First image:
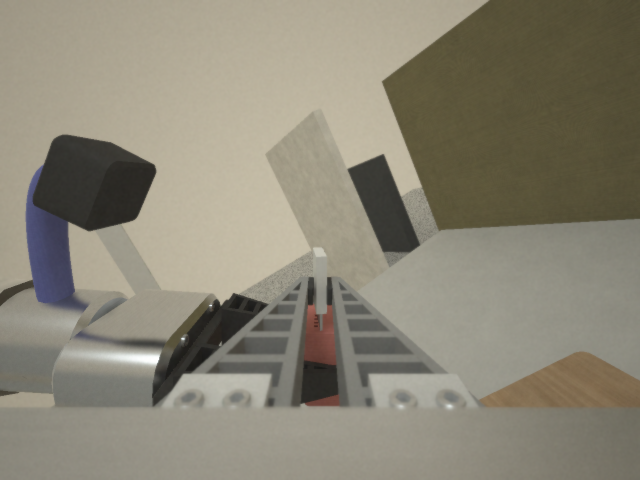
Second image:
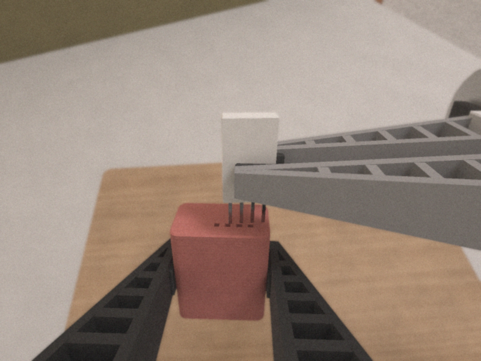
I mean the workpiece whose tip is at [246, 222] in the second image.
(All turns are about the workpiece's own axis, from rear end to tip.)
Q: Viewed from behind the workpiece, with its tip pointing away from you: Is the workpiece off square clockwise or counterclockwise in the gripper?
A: Counterclockwise
